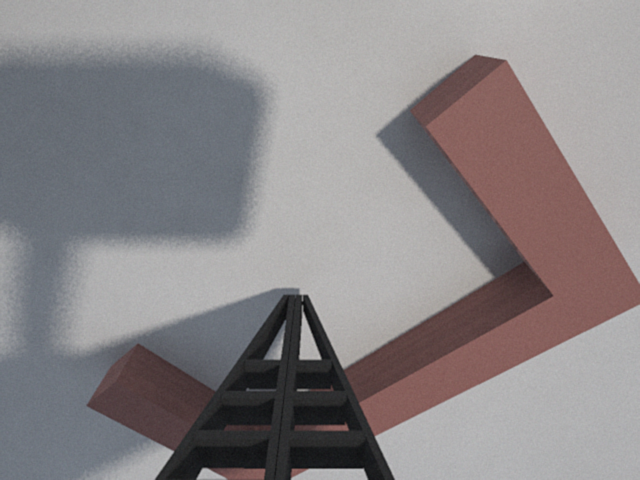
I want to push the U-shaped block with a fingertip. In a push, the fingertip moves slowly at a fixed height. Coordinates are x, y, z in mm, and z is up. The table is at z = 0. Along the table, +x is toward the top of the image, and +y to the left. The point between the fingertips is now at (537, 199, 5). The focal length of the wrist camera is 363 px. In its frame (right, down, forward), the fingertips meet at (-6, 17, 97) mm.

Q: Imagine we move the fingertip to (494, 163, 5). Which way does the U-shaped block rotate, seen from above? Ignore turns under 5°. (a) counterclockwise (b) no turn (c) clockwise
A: b

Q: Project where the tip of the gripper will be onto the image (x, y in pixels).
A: (410, 405)
